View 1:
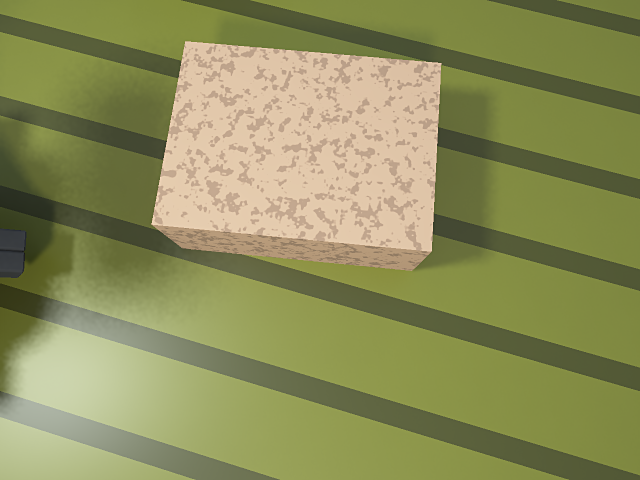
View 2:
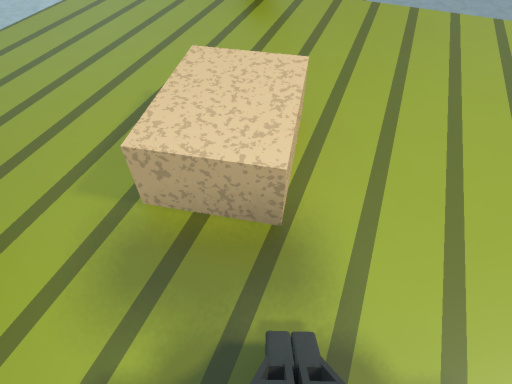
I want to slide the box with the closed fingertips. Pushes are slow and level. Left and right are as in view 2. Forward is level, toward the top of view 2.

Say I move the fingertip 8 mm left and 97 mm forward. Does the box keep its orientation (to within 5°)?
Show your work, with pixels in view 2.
The push goes from (289, 348) to (261, 145).
In view 2, it goes mostly up.
The center of mass is at (231, 125). Projected to the push's height, it's at (232, 135).
The push's line passes right of the center of mass.
Pushing up, right of the center of mass, turns it counterclockwise.
Answer: No.
